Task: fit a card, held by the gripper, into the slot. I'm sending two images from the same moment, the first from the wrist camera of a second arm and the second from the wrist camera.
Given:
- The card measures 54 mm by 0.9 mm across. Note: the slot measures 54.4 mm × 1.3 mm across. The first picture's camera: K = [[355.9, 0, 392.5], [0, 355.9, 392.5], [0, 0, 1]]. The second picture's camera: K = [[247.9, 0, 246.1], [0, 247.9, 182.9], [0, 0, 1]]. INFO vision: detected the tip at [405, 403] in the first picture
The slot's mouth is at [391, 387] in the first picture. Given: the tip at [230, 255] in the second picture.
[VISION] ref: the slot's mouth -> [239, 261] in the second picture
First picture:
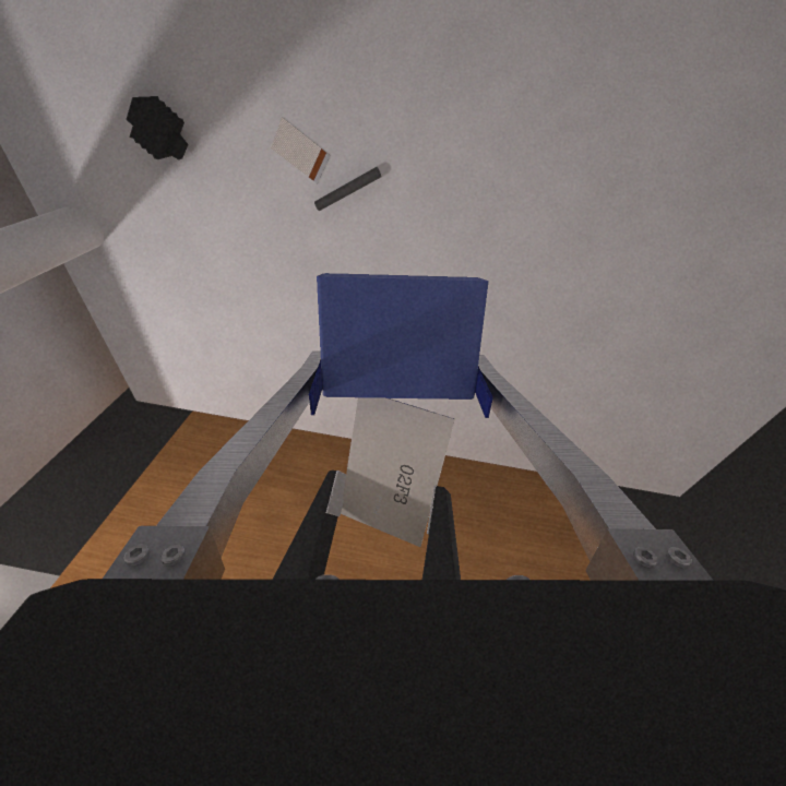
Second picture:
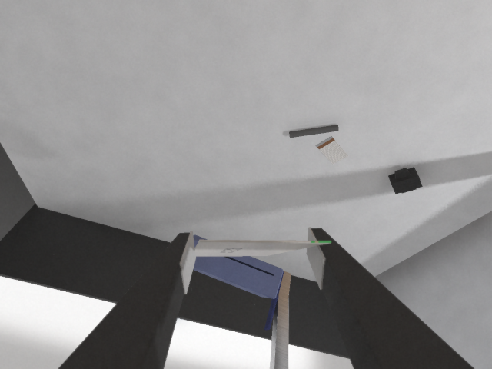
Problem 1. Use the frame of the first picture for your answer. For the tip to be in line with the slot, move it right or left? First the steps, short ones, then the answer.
Tip at [405, 403], slot at [391, 387]
Gap along the axis ≈ 9.2 mm
Pushed straight in, it lands at [406, 387]
Its miss has a component of 14.5 px right
Scale that way ≈ 1.93 px/mm
Offset = 14.5 / 1.93 = 7.5 mm
Final answer: Left

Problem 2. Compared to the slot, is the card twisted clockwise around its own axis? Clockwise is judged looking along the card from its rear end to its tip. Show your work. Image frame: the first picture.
Across its tip, its midline runs from [361, 389] to [452, 418]
Matched to the slot, that would run from [357, 396] to [452, 410]
So it's rolled about 22° counterclockwise
Final answer: No

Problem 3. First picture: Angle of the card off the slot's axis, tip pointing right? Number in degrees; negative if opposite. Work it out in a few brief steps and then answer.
Tip at [405, 403]
50 mm back along its center line: [389, 481]
If it were straight, that would be at [402, 482]
The difference has a component of 12.7 px left
At about 1.72 px/mm, that's 12.7 / 1.72 = 7.4 mm
Its rear end leans asin(7.4 / 50) = 9° that way, so its tip points right
Final answer: 9
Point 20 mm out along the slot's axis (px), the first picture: [390, 422]
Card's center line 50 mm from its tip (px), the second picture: [247, 249]
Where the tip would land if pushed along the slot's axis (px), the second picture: [229, 257]

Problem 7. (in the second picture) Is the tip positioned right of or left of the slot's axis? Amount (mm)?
Left, 6.9 mm

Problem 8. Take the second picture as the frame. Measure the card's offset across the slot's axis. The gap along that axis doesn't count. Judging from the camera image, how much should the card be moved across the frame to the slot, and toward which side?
6.9 mm toward the right

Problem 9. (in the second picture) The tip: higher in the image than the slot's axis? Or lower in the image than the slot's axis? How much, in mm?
Higher, 3.1 mm

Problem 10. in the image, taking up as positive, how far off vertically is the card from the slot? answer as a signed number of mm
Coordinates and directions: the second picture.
+3.1 mm
